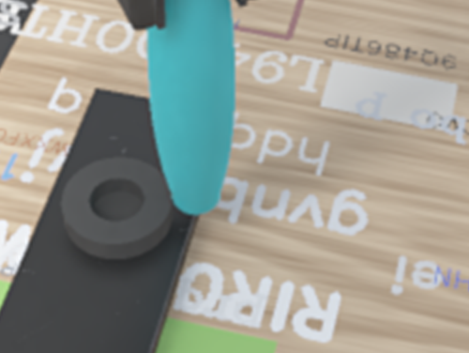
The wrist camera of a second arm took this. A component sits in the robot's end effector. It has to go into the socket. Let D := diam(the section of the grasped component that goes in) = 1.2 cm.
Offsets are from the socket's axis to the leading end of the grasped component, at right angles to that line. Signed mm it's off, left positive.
-19.8 mm
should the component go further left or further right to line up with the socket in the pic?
further left
